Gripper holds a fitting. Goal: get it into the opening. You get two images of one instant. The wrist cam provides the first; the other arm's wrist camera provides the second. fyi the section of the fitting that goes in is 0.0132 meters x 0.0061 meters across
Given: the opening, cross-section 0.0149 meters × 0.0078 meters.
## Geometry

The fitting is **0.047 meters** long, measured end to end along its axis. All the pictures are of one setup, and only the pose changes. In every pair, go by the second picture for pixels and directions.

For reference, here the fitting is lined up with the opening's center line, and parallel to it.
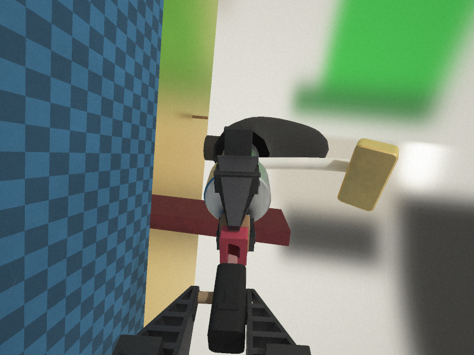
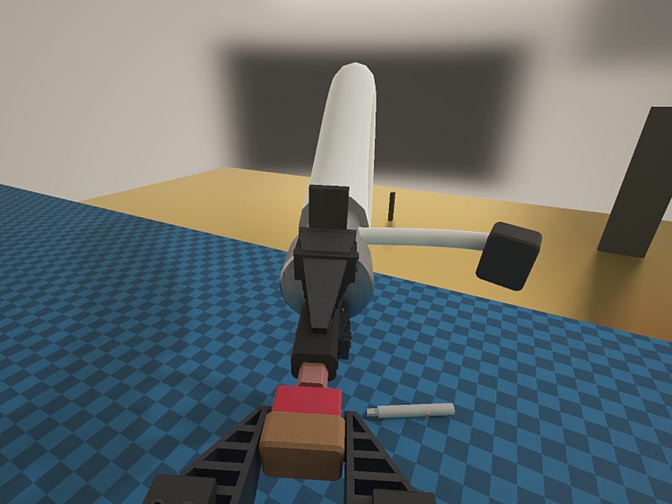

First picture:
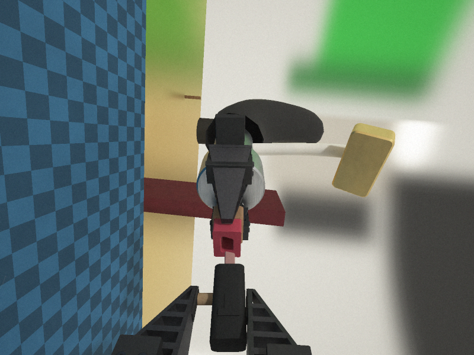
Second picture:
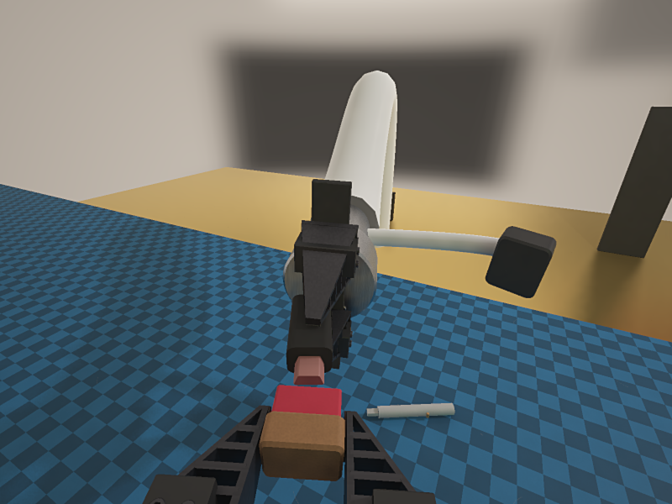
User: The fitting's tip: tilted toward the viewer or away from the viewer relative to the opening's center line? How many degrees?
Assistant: 1° away
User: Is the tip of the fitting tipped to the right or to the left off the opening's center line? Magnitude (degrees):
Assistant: 5° right
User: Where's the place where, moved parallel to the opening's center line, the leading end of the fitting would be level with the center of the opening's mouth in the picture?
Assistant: (306, 398)

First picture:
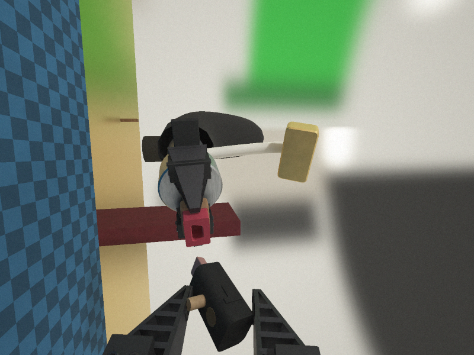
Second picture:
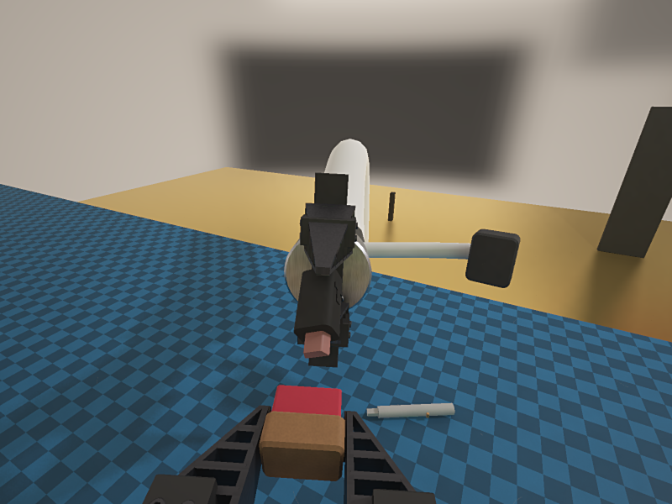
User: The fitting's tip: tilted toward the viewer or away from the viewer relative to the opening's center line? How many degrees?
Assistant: 18° away
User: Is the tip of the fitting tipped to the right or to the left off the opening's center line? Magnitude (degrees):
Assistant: 2° right
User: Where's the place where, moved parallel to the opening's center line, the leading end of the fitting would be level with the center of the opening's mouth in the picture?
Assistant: (308, 405)

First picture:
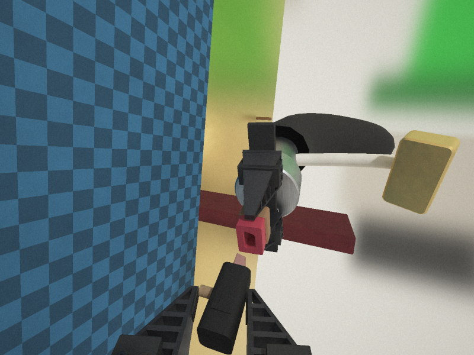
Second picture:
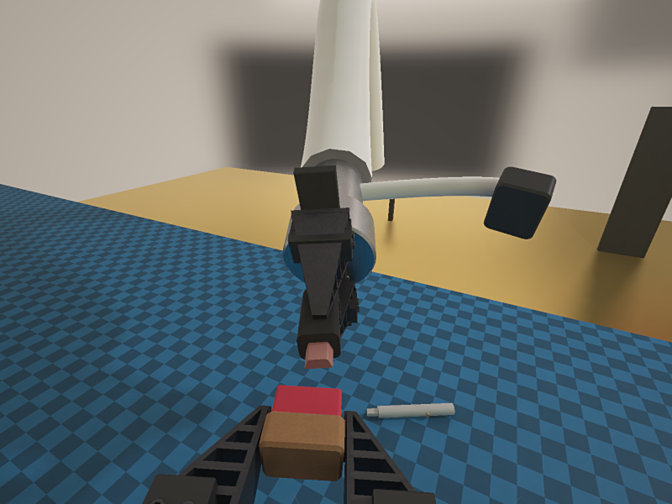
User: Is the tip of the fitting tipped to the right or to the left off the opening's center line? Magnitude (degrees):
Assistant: 3° right
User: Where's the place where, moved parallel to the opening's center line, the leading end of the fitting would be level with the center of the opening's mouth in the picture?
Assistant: (313, 402)
